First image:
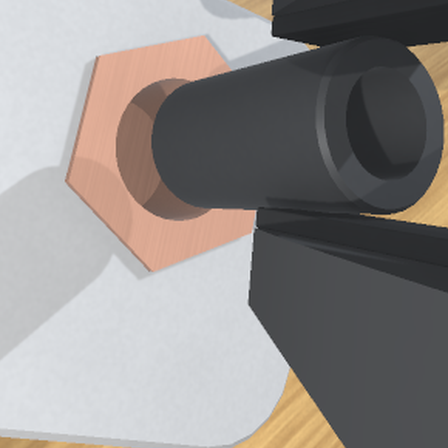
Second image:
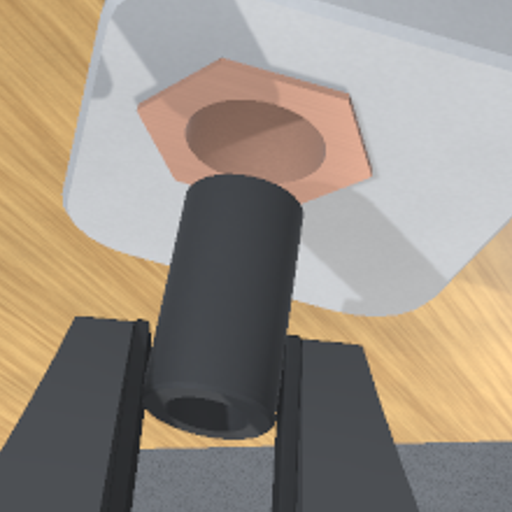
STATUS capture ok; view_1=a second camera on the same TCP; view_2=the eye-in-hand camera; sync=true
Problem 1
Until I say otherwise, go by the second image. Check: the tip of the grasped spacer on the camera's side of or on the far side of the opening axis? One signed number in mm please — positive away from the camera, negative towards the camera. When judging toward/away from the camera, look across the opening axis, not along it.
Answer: 1.5

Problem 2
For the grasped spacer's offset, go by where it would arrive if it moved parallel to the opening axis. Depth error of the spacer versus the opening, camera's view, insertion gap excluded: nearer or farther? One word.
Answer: farther

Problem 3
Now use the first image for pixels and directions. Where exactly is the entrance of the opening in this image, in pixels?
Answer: (179, 148)

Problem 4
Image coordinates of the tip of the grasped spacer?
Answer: (207, 143)

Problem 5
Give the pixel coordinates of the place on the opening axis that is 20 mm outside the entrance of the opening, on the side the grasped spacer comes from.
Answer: (284, 137)

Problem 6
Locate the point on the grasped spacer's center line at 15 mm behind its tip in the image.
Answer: (296, 133)

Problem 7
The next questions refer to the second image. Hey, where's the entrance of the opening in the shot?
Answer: (254, 143)

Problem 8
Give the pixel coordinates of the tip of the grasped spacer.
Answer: (243, 207)

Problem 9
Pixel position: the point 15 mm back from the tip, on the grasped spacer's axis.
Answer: (223, 320)

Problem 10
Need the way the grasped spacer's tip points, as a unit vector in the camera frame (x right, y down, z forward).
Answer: [0.19, -0.78, 0.60]

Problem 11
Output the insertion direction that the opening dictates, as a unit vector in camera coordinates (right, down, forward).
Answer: [0.19, -0.78, 0.60]

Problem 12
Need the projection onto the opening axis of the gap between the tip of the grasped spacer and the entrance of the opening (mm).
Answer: 8.5

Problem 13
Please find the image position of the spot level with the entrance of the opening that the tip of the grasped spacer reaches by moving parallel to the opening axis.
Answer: (254, 150)

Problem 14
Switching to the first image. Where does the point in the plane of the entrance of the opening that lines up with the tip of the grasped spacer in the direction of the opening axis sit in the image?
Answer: (169, 148)
